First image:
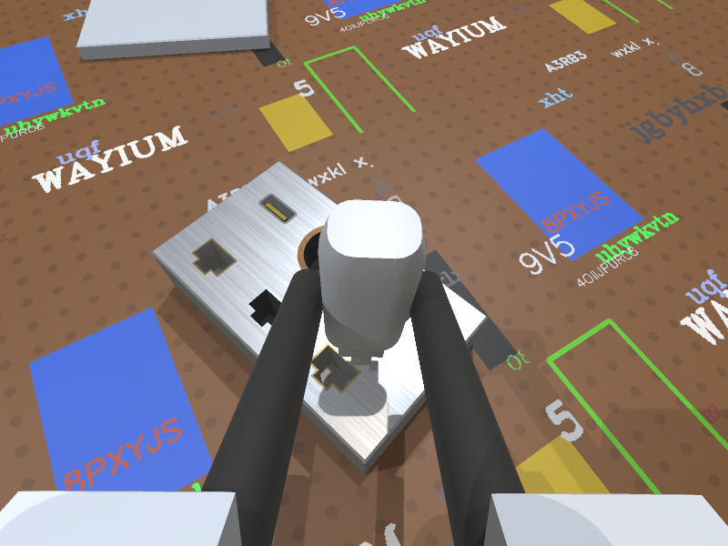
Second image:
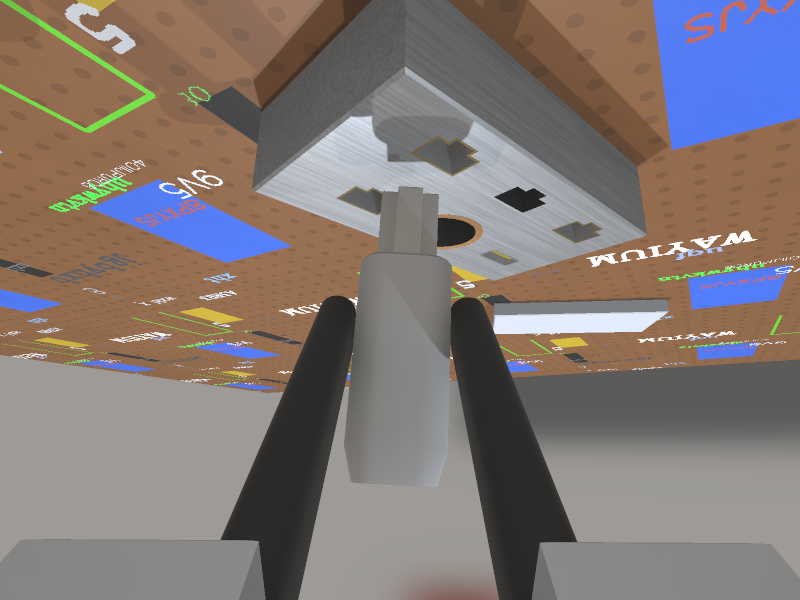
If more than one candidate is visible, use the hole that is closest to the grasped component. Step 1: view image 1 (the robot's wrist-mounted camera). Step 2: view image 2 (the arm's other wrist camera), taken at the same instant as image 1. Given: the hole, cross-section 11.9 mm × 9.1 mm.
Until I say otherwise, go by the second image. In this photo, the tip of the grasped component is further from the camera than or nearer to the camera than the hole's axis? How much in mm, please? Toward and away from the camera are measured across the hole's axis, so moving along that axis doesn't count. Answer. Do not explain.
Further, 3.0 mm

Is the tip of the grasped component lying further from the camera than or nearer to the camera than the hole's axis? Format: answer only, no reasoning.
Further

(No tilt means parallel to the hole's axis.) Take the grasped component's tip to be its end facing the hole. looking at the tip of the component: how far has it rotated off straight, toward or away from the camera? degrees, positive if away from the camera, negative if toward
+2°

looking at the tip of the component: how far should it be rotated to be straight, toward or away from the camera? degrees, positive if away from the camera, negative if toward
-2°

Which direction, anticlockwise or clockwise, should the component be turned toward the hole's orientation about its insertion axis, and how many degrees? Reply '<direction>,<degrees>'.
clockwise,42

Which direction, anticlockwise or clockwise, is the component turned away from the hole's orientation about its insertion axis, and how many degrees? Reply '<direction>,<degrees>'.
anticlockwise,42

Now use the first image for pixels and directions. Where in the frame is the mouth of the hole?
(334, 367)

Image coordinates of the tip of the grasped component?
(360, 345)

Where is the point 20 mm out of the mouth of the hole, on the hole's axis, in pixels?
(330, 340)

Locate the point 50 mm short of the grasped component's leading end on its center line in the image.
(372, 248)

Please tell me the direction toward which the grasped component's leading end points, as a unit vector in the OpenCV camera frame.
[-0.06, 0.48, 0.87]

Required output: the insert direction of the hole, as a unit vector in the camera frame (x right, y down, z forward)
[-0.02, 0.51, 0.86]

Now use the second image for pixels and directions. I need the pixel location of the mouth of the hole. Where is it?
(445, 157)

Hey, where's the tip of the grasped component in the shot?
(410, 200)

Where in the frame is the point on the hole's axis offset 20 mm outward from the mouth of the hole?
(446, 244)

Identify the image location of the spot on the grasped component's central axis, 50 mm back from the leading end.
(395, 447)

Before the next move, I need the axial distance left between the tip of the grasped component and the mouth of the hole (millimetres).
8.5 mm

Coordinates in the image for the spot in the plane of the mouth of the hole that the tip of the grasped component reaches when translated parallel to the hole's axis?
(410, 165)

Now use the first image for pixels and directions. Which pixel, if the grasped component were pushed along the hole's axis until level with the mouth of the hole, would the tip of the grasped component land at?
(360, 356)
